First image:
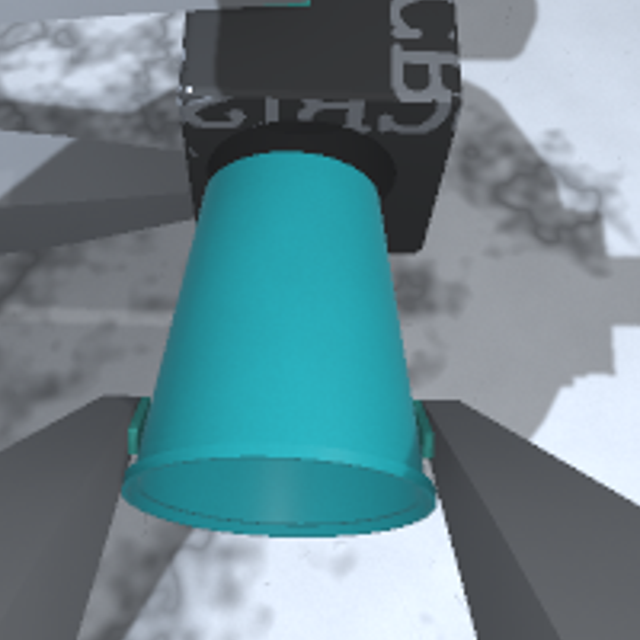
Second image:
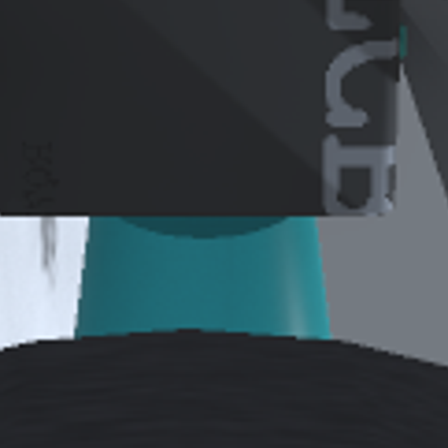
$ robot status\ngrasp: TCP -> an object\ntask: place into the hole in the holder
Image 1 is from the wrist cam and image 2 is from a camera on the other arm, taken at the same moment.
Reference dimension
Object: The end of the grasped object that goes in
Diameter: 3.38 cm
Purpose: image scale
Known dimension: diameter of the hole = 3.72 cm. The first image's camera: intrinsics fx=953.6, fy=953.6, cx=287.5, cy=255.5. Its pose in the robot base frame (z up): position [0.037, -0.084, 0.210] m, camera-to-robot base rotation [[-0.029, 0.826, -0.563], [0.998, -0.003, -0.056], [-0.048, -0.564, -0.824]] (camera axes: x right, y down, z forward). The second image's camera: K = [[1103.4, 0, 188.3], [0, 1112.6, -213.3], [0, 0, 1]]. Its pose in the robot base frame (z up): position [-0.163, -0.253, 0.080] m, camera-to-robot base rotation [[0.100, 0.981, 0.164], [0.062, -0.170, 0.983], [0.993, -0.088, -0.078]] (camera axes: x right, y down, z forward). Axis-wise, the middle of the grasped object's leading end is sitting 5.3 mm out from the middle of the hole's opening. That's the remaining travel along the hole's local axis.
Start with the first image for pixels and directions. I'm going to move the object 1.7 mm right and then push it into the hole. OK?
Yes. It's already straight, so go ahead.
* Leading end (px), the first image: (291, 201)
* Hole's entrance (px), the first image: (301, 176)
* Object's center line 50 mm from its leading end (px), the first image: (280, 452)
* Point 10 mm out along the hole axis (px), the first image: (300, 220)
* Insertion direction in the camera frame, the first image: [0.02, -0.88, 0.48]
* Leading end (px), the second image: (202, 177)
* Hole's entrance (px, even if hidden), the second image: (207, 140)
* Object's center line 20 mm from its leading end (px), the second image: (202, 296)
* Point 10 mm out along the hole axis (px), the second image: (207, 199)
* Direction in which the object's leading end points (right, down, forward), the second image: [0.00, -0.99, -0.16]
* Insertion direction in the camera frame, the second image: [0.00, -0.99, -0.17]
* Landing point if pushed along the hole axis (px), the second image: (202, 145)
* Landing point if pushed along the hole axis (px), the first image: (292, 178)
